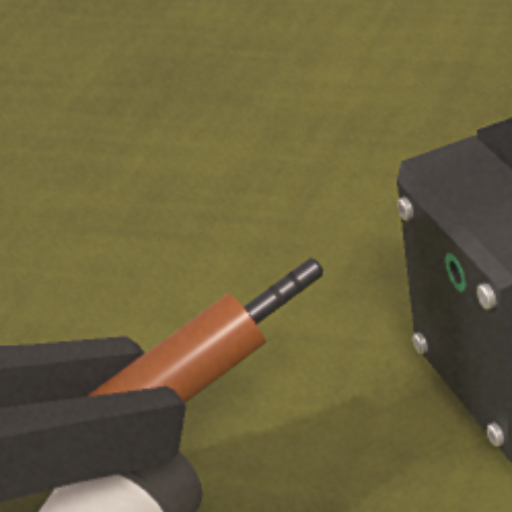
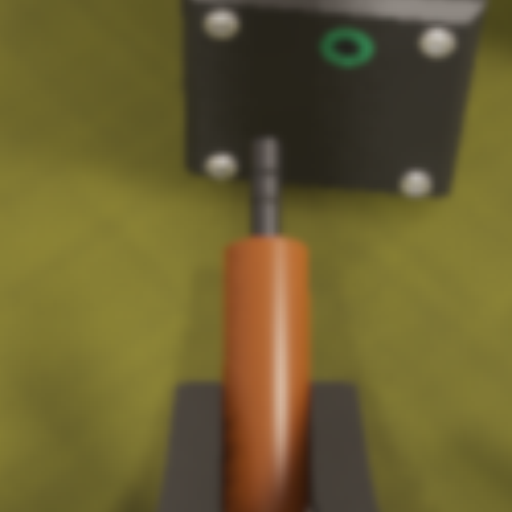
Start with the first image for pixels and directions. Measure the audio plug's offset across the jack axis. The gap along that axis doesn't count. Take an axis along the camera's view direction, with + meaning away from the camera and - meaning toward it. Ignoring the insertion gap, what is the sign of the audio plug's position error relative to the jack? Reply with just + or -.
+
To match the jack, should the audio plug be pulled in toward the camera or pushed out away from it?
Pulled in
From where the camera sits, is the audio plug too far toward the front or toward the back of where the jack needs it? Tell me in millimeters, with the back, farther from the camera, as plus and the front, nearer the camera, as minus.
+3.9 mm
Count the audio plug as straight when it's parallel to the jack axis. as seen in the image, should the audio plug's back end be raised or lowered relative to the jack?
it should be raised.
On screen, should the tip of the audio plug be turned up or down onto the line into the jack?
down
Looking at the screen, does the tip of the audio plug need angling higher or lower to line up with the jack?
Lower
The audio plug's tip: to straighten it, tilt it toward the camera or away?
Away, by 5°.
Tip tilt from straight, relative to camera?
5° toward the camera.
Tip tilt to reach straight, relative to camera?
5° away from the camera.
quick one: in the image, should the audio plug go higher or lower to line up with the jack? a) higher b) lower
b
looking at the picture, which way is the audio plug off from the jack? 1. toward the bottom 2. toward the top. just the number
2
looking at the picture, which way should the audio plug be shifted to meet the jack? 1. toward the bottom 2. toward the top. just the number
1
